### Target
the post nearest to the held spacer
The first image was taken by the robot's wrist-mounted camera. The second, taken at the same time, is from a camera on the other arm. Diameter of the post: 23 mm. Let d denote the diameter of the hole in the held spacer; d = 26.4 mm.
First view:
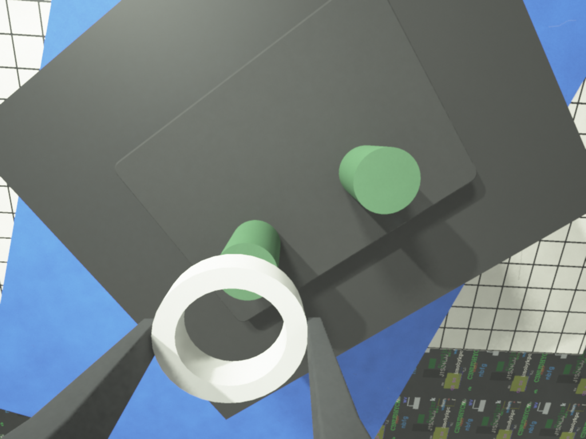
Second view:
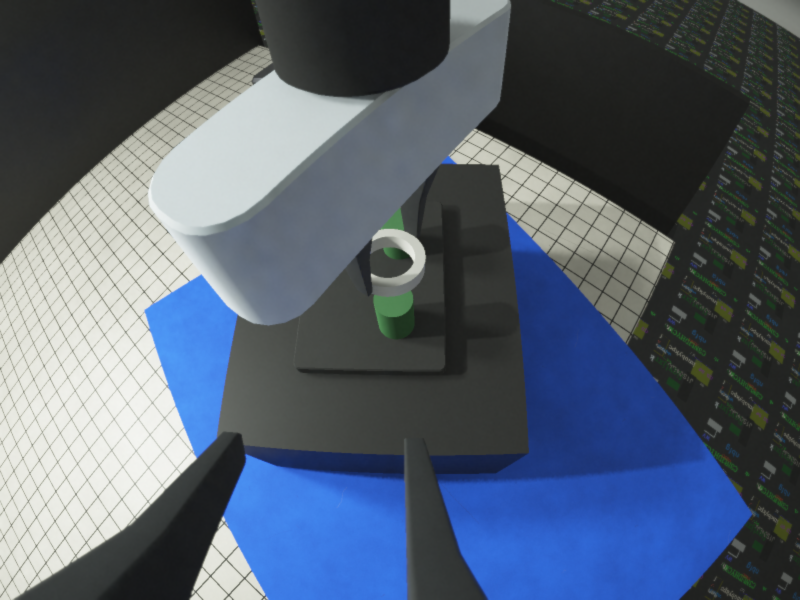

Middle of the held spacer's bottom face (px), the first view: (235, 318)
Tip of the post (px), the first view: (246, 272)
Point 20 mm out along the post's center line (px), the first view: (237, 299)
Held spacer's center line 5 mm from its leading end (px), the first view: (233, 329)
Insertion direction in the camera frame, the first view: [-0.01, -0.25, 0.97]
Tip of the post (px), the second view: (393, 299)
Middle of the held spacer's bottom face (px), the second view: (389, 267)
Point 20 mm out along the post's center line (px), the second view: (390, 281)
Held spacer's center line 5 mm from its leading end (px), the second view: (388, 261)
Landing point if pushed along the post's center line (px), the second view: (393, 296)
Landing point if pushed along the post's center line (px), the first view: (250, 269)

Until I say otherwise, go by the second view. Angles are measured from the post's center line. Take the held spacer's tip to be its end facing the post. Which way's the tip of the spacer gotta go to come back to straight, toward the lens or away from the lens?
Away

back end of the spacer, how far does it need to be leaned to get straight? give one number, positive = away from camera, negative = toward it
-4.3°

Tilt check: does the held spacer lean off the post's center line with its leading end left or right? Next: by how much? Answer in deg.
Left, 2.6°

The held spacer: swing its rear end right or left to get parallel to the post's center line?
Left

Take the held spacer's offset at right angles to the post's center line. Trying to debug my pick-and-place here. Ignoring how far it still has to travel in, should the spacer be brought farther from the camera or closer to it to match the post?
Closer

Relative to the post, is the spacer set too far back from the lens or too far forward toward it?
Too far back from the lens, 2 mm.
